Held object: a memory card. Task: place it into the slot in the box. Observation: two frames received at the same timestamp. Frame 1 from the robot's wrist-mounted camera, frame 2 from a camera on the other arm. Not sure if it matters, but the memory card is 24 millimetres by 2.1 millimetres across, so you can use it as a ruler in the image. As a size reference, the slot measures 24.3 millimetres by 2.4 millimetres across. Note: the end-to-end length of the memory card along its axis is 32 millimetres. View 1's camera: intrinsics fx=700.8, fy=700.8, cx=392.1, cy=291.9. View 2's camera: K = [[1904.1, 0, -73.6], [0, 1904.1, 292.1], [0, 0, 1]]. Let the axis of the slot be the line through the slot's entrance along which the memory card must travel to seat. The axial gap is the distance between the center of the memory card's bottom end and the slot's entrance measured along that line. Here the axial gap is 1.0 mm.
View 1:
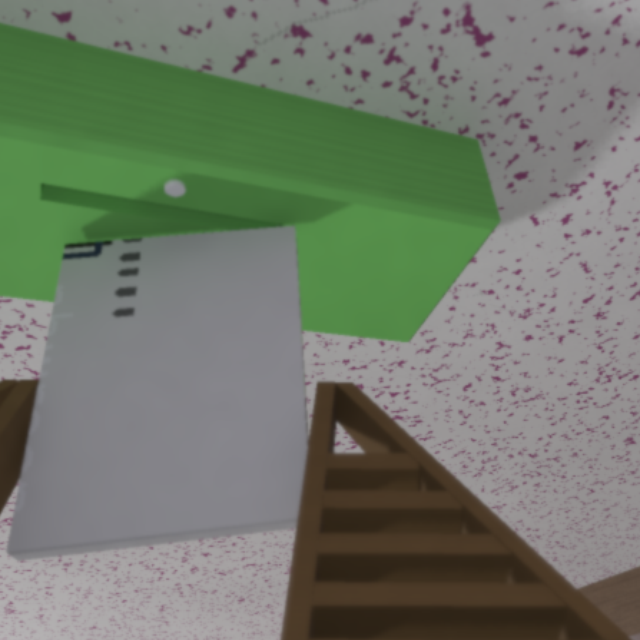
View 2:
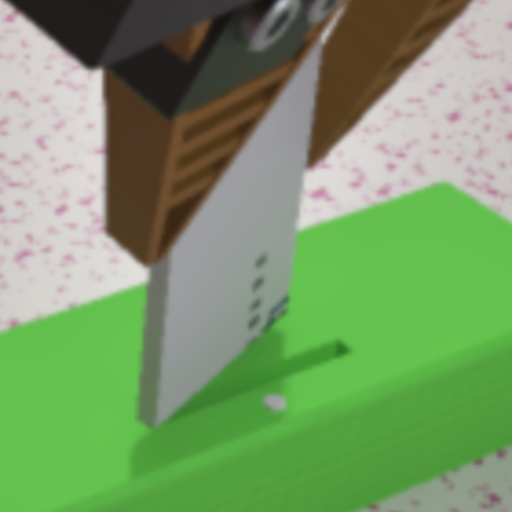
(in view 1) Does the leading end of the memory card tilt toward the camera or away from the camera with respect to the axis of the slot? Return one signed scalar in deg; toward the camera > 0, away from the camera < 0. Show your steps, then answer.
If it were straight, the memory card would be seen about 50° from end-on
It's seen about 50° from end-on
Its tail end leans 50 - 50 = 0°
Answer: 0
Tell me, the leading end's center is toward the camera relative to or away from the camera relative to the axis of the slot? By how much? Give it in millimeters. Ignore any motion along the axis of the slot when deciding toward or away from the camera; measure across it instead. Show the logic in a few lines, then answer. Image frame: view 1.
View 1: leading end at (183,239), slot at (169,213)
View 2: leading end at (214,365), slot at (247,382)
Let g be the gap along the axis, d the offset away from view 1's camera, and s the offset to the right in view 1
s ≈ 1.7 mm
In view 1 it looks 2.7 mm out along the axis: 0.74 g + 0.67 d - 0.01 s = 2.7
In view 2 it looks -3.3 mm across the axis (right is positive): -0.75 d - 0.67 s = -3.3
Solving: g = 1.1 mm, d = 2.9 mm
Answer: Away, 2.9 mm
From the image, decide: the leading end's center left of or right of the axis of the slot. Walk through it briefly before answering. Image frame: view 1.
Leading end at (183,239), slot at (169,213)
Gap along the axis ≈ 1.0 mm
Pushed straight in, it lands at (184,232)
Its miss has a component of 16.7 px right
Scale that way ≈ 9.84 px/mm
Offset = 16.7 / 9.84 = 1.7 mm
Answer: Right
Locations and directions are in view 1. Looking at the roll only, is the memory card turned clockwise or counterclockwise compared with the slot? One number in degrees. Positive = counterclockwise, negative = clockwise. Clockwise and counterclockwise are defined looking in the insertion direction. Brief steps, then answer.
Across its leading end, its midline runs from (68,249) to (295,230)
Matched to the slot, that would run from (61,220) to (292,256)
So it's rolled about 21° counterclockwise
Answer: +21
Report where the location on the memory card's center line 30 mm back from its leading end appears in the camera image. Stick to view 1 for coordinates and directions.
(166,516)
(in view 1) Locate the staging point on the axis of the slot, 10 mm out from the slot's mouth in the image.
(162,289)
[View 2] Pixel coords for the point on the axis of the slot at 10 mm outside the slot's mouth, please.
(257,295)
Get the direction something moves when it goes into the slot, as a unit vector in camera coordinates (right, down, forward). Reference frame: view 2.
[0.00, 0.83, 0.56]
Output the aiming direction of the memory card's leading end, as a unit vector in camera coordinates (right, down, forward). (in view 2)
[0.00, 0.83, 0.56]
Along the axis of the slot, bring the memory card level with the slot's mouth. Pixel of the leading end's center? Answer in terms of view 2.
(213,373)
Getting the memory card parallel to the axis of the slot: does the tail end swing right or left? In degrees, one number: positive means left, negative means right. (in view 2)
0
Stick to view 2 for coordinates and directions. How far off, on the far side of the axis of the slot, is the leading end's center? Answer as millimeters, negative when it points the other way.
+0.7
